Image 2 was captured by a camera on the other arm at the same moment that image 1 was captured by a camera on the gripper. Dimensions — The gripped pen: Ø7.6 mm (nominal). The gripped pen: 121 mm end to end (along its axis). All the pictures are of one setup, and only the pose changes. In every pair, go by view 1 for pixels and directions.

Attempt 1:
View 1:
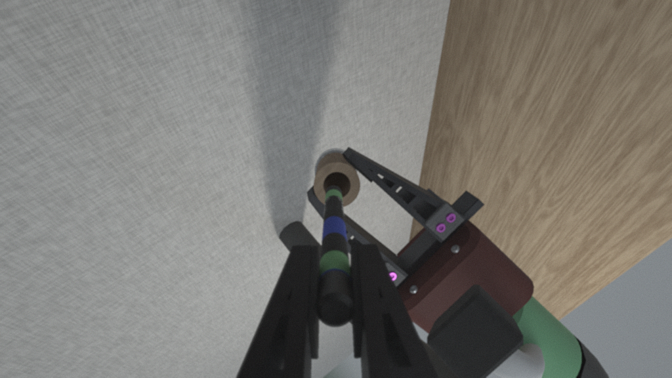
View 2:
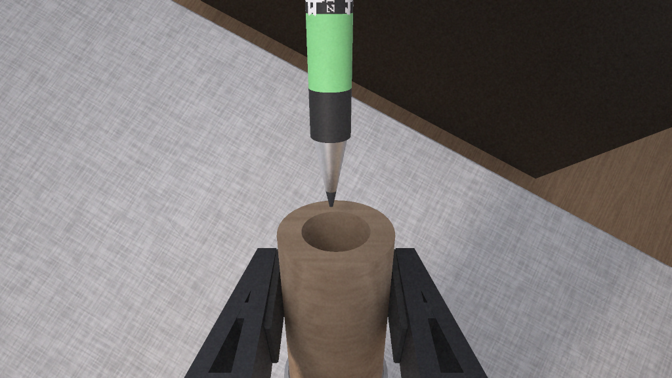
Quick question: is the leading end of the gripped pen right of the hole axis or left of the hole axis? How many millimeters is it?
Left, 2 mm
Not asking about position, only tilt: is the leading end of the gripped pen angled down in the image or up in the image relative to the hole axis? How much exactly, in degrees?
0°
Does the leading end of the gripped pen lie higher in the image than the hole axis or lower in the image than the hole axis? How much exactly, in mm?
0 mm
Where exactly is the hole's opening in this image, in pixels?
(336, 185)
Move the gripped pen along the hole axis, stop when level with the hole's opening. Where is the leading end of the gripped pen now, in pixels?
(333, 184)
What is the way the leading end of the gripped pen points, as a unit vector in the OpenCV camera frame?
[-0.01, -0.21, 0.98]

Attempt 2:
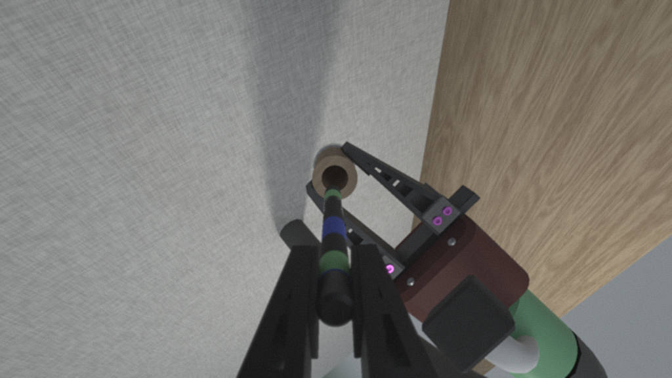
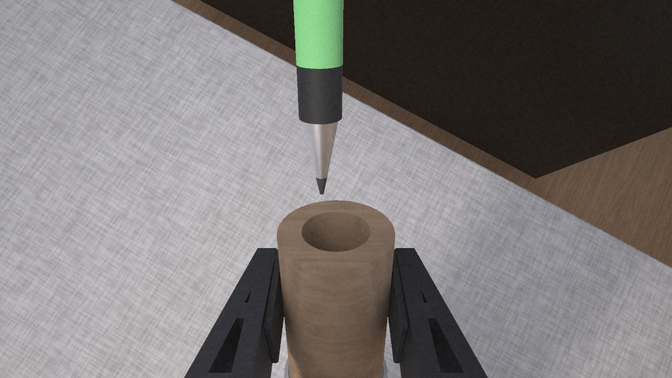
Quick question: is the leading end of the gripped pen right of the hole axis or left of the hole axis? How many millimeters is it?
Left, 1 mm
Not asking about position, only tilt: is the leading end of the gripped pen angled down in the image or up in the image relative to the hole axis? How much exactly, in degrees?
0°
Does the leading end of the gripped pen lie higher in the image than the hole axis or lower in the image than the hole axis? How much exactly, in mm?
Lower, 3 mm
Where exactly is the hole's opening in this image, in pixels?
(334, 178)
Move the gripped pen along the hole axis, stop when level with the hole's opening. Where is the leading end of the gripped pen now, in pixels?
(332, 183)
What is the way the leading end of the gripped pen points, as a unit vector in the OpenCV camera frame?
[-0.01, -0.21, 0.98]

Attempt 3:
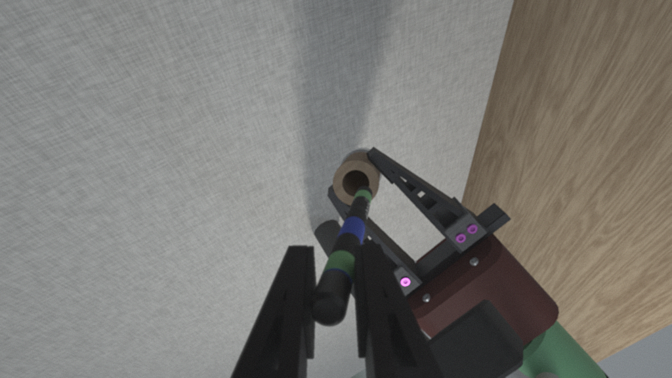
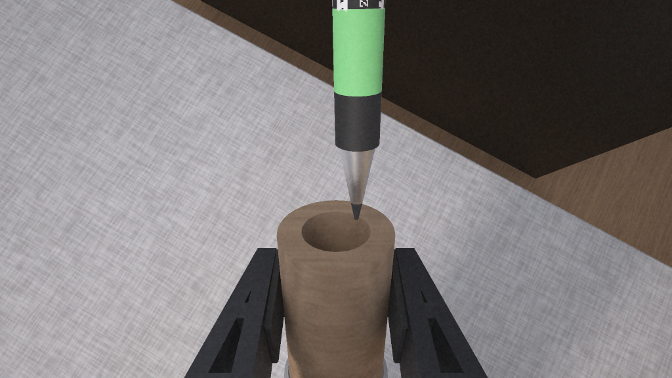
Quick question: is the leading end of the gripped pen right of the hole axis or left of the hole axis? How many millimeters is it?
Right, 6 mm
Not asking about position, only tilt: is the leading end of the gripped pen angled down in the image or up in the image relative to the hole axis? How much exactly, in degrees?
Up, 1°
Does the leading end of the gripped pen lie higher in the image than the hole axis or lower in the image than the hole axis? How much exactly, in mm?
Lower, 1 mm
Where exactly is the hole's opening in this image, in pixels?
(355, 183)
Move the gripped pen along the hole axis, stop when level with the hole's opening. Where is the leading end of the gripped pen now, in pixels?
(367, 185)
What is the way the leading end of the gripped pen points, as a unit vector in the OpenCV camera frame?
[0.14, -0.21, 0.97]

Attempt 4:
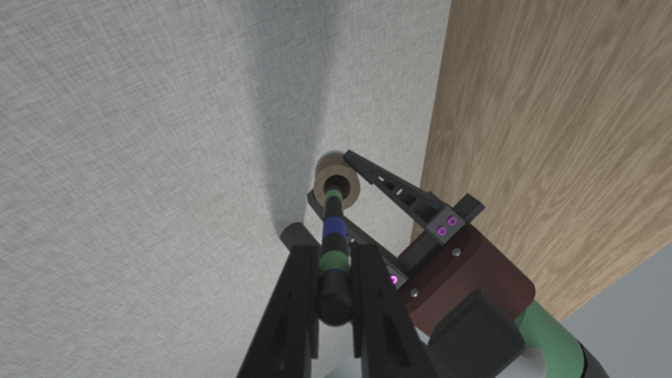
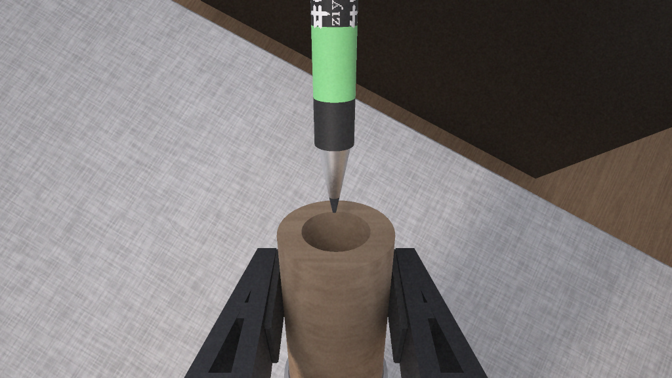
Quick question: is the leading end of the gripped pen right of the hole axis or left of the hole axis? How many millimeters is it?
Left, 2 mm
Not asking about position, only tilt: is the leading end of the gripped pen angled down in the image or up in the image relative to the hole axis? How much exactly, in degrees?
0°
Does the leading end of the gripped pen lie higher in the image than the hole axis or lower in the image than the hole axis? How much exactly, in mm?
Higher, 1 mm
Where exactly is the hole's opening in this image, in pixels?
(336, 188)
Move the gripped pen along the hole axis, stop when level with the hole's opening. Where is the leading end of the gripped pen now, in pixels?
(333, 185)
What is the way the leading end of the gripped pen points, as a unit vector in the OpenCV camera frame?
[-0.01, -0.21, 0.98]

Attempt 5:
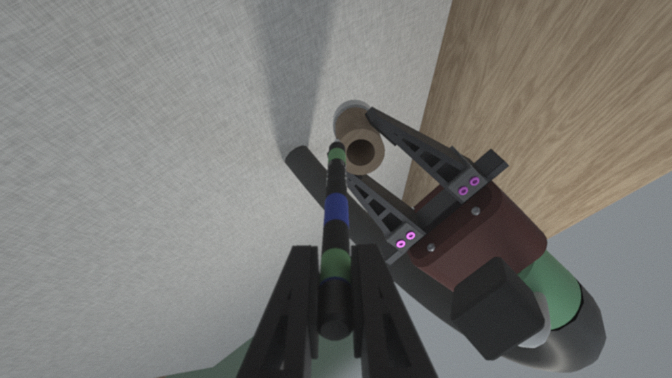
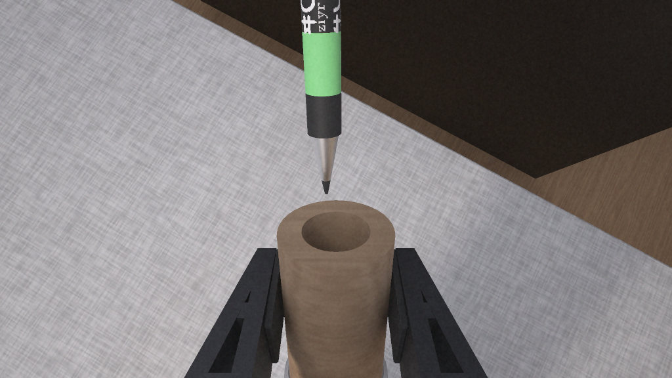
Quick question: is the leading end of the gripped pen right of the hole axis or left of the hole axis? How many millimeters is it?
Left, 11 mm
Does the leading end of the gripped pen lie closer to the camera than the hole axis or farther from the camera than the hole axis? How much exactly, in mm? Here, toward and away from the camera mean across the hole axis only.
Closer, 9 mm
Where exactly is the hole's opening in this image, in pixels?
(360, 152)
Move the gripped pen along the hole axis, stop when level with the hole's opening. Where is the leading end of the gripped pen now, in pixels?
(337, 137)
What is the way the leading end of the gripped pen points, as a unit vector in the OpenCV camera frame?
[0.01, -0.44, 0.90]
